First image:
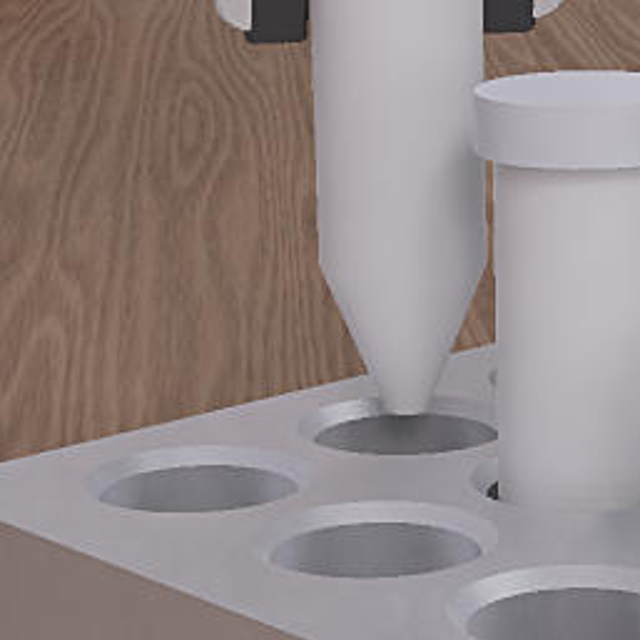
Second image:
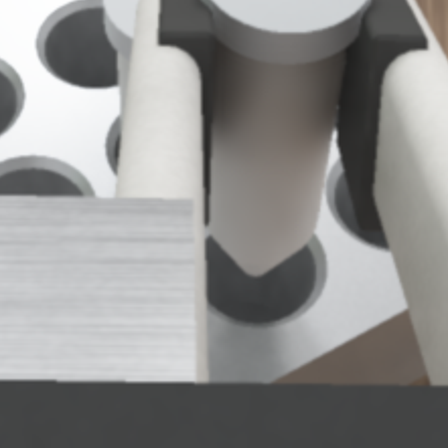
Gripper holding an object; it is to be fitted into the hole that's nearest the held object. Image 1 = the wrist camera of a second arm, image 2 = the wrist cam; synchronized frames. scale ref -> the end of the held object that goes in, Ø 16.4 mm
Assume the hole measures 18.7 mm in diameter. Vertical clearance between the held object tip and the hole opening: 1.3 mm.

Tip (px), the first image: (406, 409)
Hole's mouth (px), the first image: (406, 424)
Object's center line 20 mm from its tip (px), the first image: (401, 209)
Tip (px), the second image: (255, 264)
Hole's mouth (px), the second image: (256, 264)
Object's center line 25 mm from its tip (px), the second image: (265, 169)
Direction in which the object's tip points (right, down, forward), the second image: [-0.01, 0.62, 0.79]
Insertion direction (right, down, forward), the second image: [-0.02, 0.62, 0.79]
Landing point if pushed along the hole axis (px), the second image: (254, 268)
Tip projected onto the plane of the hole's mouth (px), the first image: (407, 421)

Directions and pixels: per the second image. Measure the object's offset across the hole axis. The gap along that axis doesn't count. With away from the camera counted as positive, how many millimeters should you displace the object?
0.8 mm

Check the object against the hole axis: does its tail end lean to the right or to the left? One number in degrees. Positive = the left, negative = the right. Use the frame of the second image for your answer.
0
